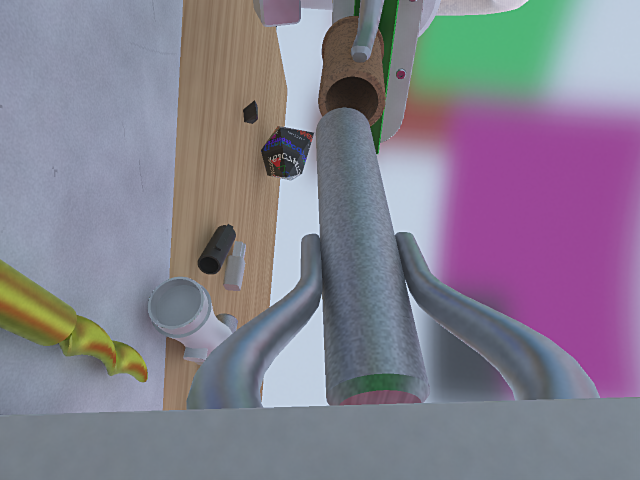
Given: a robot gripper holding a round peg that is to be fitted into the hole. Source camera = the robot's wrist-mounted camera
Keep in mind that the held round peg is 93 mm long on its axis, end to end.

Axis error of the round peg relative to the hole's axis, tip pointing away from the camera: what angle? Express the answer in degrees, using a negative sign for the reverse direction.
1

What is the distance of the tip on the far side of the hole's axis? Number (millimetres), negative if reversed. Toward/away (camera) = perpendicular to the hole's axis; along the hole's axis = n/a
3.9

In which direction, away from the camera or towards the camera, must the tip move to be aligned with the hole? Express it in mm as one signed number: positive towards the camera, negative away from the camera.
3.9

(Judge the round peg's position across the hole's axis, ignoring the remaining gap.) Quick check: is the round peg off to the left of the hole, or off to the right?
It's off to the left.

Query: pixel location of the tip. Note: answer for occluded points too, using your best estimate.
x=342, y=130

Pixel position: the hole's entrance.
x=351, y=102

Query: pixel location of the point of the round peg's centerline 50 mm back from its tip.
x=356, y=234

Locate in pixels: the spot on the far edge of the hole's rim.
x=350, y=126

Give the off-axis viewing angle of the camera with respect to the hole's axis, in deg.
28 degrees

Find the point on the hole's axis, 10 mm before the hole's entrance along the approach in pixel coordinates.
x=351, y=117

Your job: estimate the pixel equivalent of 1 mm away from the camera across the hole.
2.7

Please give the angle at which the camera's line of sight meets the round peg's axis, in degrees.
31 degrees

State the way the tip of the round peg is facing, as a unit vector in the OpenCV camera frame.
[-0.03, -0.72, 0.69]

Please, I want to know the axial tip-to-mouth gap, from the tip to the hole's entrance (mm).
11.7 mm

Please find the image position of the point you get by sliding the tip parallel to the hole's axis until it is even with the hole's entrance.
x=343, y=112
